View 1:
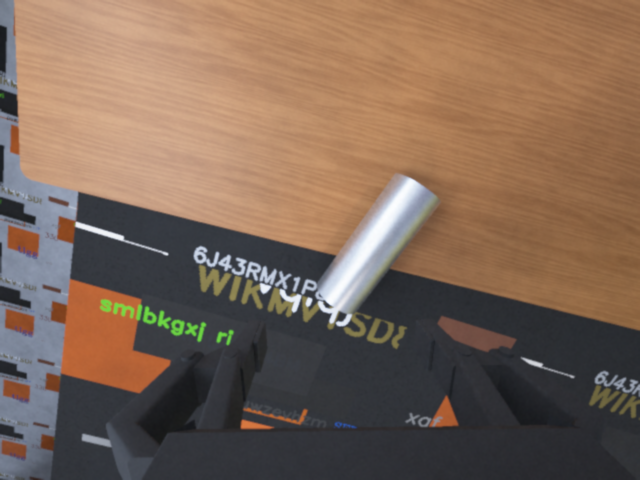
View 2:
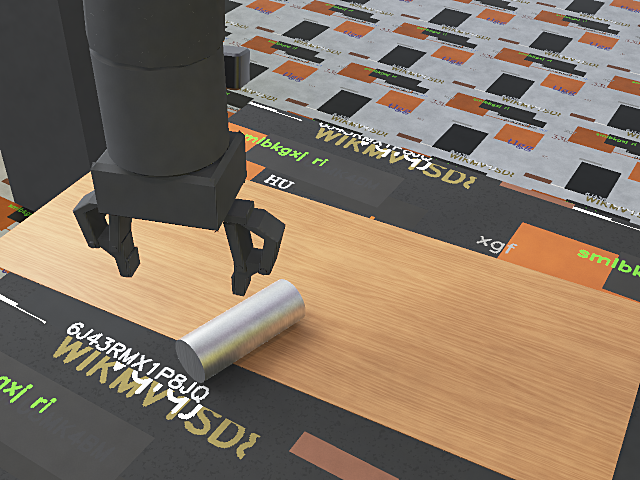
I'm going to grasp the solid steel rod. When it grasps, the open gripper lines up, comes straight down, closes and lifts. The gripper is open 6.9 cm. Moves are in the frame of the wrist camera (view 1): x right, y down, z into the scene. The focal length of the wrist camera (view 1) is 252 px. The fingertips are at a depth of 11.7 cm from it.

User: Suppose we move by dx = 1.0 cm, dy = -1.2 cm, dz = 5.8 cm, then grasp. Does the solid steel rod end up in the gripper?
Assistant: No.

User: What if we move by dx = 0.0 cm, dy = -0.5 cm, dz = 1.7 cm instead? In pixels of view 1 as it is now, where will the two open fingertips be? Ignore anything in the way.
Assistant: [273, 312] and [402, 311]

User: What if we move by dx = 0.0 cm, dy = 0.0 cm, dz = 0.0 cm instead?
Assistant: [266, 335] and [414, 333]

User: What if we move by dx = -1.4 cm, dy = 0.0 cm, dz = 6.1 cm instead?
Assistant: [265, 302] and [362, 301]

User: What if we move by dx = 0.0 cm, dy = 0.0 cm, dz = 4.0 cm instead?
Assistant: [280, 310] and [390, 309]

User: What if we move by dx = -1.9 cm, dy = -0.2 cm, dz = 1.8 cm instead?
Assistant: [237, 318] and [366, 316]

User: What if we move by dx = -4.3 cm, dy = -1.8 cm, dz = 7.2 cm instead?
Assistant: [229, 275] and [321, 274]

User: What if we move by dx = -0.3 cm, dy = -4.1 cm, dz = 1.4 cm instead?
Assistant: [266, 245] and [398, 244]
